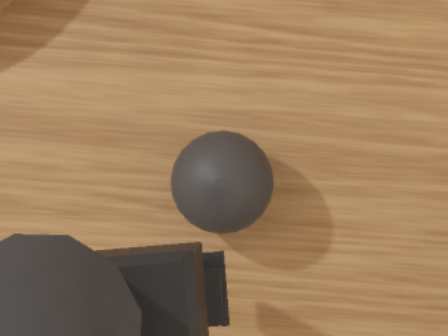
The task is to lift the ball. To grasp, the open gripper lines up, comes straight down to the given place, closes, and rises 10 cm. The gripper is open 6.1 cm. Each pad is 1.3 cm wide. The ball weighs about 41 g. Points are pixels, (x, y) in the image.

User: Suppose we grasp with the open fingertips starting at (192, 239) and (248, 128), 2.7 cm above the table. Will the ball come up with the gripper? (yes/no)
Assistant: yes
